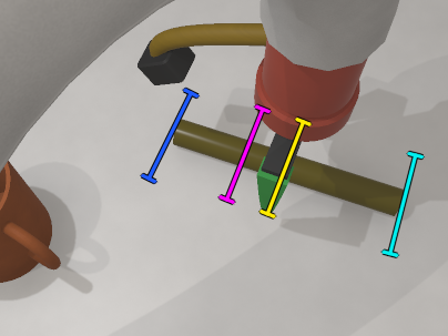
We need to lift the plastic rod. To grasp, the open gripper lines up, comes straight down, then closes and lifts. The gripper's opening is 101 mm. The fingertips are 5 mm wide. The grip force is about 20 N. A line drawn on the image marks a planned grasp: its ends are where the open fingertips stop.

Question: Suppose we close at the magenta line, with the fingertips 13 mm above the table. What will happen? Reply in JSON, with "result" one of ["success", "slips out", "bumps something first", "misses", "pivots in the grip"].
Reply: {"result": "success"}
